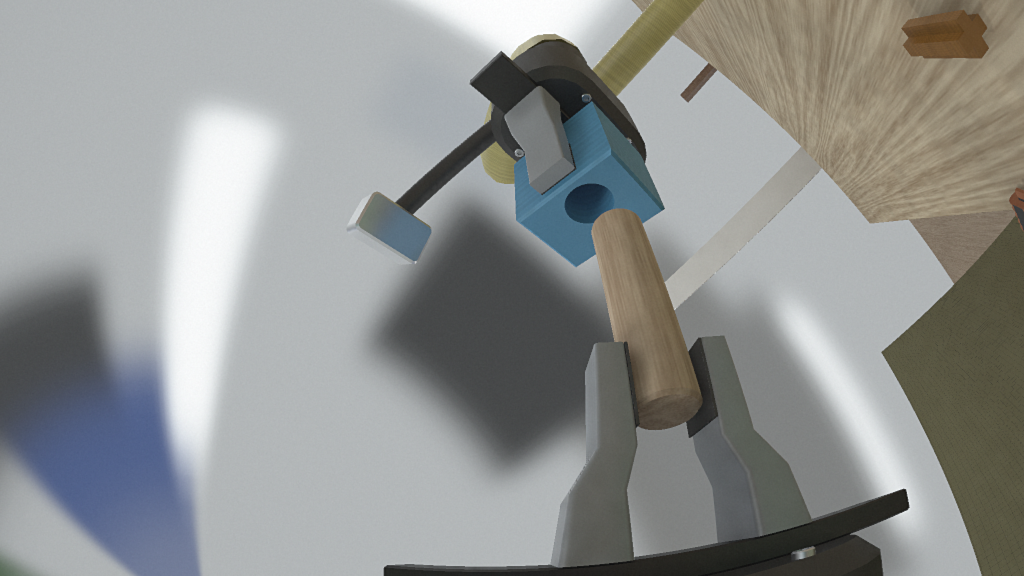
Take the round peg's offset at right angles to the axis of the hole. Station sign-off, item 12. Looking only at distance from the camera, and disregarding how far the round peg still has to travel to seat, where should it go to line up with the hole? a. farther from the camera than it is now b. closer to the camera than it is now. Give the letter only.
a

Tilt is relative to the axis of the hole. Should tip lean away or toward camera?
toward

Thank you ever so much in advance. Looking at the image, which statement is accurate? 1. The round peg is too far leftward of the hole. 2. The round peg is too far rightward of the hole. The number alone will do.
2

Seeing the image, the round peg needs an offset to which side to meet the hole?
The left

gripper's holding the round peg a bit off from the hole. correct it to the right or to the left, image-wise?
to the left
